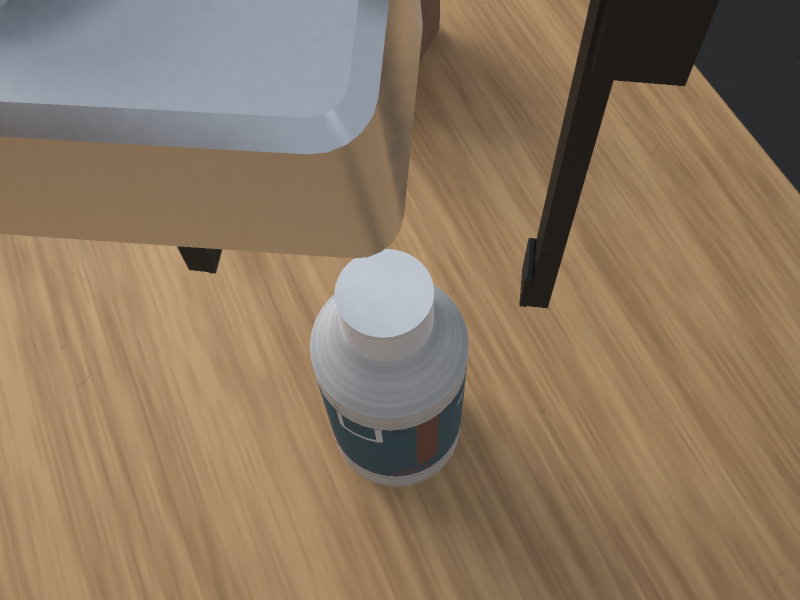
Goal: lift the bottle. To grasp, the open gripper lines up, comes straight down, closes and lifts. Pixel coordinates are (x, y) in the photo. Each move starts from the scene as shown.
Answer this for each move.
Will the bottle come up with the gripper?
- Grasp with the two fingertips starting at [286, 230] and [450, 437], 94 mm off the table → Yes.
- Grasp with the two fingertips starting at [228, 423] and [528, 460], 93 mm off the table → No.
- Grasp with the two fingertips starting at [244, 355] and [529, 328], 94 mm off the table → Yes.
